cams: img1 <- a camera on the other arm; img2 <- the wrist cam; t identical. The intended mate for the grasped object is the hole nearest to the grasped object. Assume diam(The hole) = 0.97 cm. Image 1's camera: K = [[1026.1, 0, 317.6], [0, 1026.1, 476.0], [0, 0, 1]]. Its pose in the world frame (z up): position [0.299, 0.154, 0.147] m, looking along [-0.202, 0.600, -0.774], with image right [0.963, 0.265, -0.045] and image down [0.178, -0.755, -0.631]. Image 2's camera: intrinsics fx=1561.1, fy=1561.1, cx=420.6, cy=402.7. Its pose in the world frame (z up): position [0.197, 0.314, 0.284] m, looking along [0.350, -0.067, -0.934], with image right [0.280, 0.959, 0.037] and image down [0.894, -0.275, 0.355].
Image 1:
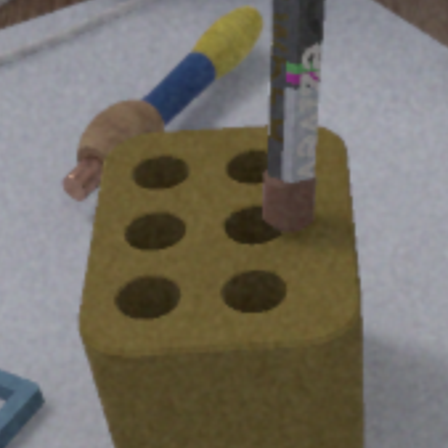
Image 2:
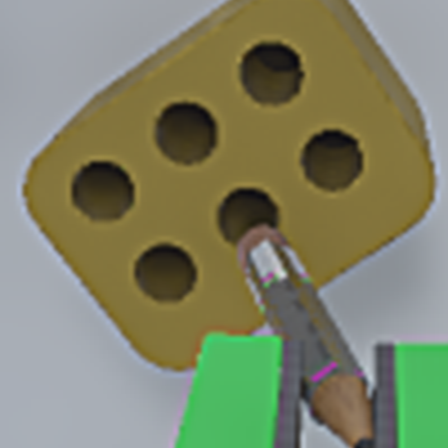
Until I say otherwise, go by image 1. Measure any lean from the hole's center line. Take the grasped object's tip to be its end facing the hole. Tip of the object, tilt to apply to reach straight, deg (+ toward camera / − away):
-9°
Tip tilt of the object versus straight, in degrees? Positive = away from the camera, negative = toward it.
-9°
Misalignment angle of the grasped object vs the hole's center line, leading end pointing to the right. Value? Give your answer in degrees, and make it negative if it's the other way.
-7
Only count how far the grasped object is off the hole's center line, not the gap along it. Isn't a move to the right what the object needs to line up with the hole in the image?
No
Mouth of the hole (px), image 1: (254, 224)
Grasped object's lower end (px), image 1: (287, 222)
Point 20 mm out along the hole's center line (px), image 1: (242, 109)
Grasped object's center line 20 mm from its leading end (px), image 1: (293, 96)
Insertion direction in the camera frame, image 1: [0.04, 0.63, 0.77]
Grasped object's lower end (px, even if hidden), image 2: (262, 250)
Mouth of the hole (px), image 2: (248, 218)
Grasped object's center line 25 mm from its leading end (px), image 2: (286, 297)
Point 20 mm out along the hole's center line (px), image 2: (238, 252)
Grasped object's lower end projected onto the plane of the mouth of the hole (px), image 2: (262, 249)
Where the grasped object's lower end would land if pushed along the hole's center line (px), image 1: (288, 226)
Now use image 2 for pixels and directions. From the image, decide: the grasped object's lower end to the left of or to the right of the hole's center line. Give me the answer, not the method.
Right
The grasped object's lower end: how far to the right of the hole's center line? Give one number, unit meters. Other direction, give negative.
0.0033
